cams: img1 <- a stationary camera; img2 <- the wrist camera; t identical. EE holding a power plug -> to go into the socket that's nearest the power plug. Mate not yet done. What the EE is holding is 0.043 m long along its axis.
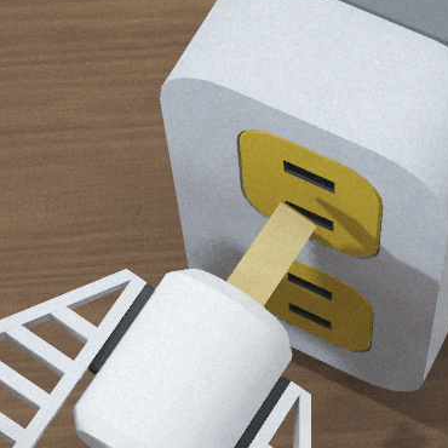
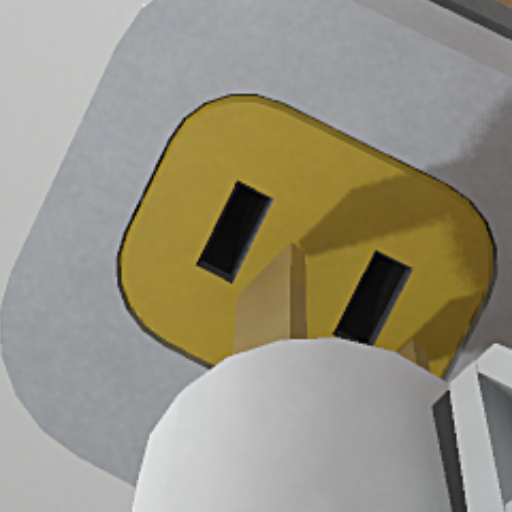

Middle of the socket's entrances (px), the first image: (309, 196)
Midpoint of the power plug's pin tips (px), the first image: (291, 222)
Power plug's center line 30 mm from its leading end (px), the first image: (179, 389)
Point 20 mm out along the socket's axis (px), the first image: (246, 308)
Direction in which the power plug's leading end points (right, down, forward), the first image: [0.54, -0.79, 0.31]
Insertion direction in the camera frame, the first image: [0.45, -0.79, 0.42]
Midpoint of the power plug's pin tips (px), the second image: (332, 319)
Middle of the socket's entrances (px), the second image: (303, 266)
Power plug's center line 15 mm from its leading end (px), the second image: (341, 481)
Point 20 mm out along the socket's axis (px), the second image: (290, 428)
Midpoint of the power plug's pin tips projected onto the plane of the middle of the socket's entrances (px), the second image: (332, 296)
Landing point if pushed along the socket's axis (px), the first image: (302, 203)
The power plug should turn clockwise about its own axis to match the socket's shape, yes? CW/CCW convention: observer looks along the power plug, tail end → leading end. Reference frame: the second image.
No
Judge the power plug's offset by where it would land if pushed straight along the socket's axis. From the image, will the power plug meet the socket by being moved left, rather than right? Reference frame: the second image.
Yes
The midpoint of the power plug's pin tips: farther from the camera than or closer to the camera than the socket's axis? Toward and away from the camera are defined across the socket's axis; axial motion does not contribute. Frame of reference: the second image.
Farther
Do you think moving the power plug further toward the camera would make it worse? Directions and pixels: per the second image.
No
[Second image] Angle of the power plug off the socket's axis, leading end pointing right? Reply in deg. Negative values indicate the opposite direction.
-3.1
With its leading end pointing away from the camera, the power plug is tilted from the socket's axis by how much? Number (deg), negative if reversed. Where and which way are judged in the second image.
-7.5
